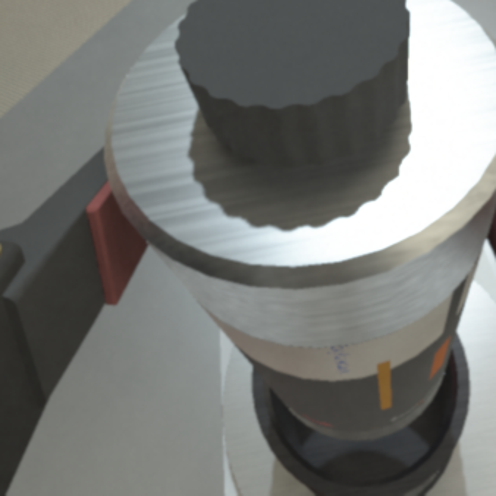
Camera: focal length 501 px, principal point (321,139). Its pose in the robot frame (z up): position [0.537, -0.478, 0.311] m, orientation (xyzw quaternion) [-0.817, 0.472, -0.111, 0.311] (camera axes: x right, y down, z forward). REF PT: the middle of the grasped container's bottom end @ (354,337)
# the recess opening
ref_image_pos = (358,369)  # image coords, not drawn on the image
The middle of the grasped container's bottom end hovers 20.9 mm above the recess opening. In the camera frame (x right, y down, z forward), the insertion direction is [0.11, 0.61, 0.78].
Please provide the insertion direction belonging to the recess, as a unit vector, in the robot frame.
[0.00, 0.00, -1.00]
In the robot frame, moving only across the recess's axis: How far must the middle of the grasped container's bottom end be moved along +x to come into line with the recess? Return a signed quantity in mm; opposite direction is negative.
-4.8
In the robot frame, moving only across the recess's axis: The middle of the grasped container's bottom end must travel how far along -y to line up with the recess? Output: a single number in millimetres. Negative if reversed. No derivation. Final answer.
2.7
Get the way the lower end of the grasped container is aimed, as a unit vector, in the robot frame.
[0.00, 0.00, -1.00]
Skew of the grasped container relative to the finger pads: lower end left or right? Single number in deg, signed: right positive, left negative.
7
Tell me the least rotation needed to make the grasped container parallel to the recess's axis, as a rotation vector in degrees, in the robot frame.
[0, 0, 0]
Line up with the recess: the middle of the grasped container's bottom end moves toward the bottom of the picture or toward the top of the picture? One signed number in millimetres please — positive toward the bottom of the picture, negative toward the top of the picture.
5.5
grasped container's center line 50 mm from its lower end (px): (343,282)
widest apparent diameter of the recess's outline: 199 px
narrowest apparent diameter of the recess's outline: 183 px
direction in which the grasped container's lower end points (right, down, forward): [0.11, 0.61, 0.78]
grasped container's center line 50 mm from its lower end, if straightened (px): (343,282)
